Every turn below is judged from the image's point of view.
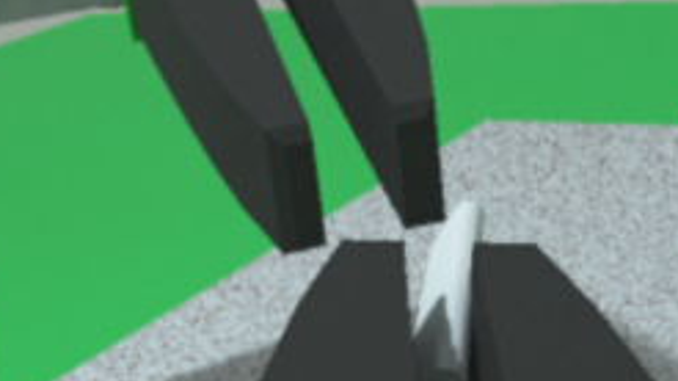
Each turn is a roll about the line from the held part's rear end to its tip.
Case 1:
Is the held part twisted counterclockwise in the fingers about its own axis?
no
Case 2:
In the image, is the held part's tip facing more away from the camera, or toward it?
away
